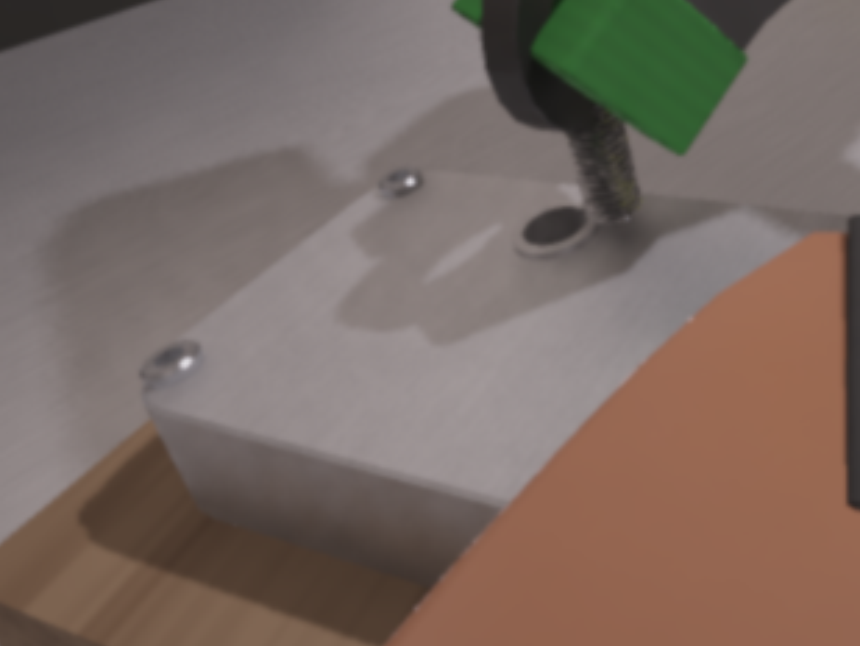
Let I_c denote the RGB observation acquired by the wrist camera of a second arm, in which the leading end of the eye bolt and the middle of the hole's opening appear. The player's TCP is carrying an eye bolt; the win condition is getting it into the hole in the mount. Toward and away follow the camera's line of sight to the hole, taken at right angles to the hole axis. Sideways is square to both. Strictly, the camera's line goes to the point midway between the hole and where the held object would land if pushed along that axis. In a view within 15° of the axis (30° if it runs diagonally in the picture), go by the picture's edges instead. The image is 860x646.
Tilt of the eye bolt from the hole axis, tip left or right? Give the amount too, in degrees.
left, 1 degree
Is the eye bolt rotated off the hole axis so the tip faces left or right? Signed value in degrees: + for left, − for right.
1
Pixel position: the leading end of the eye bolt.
(614,208)
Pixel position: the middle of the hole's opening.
(555,225)
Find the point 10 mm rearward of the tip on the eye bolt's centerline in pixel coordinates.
(600,147)
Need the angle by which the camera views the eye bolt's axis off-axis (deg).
56 degrees
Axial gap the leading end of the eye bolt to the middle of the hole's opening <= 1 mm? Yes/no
yes
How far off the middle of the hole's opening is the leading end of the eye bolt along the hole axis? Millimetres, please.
0.3 mm
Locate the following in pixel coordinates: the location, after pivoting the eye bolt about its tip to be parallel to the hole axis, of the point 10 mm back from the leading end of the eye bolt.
(598,146)
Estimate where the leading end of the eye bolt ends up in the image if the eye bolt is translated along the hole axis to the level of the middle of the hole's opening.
(614,209)
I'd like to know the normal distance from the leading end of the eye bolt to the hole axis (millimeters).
8.2 mm
